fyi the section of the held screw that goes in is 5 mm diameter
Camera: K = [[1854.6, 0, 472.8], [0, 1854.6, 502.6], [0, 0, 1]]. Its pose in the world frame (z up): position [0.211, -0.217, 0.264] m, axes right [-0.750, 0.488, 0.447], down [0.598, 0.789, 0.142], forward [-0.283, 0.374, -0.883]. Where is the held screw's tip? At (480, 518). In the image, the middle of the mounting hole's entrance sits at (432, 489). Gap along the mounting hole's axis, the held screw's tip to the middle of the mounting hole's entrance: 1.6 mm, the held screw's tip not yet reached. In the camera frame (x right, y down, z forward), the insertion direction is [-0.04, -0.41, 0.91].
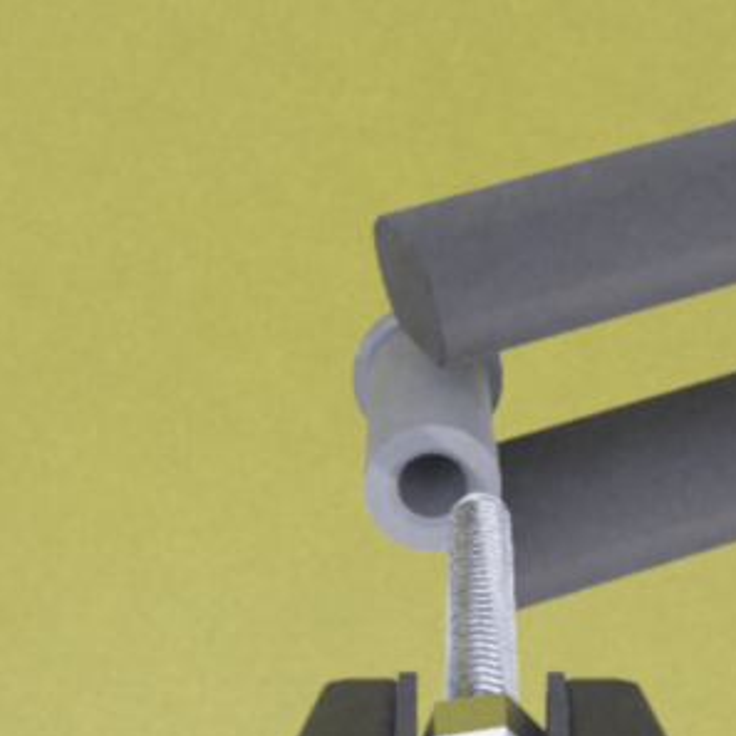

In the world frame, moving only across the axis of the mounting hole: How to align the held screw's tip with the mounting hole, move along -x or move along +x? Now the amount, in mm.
2.1 mm +x

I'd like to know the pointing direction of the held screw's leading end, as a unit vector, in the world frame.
[-0.51, 0.00, -0.86]

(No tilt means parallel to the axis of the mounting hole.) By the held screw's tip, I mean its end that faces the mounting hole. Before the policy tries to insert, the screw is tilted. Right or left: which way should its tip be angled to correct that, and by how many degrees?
Left, 2.1 degrees

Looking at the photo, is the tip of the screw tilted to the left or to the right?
To the right.

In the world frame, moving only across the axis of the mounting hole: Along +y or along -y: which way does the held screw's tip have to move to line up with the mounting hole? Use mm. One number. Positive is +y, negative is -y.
-3.6

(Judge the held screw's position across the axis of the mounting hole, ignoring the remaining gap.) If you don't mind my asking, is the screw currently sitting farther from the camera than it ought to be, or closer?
farther

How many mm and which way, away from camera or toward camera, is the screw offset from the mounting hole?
2.2 mm away from the camera.

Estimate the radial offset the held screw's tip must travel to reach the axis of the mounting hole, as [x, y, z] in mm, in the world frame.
[2.1, -3.6, -1.1]
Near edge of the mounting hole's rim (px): (430, 456)
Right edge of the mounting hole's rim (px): (468, 486)
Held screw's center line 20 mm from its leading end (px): (480, 640)
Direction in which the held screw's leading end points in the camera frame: [0.00, -0.43, 0.90]
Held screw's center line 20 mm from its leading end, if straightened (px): (491, 635)
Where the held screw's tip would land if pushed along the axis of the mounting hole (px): (479, 510)
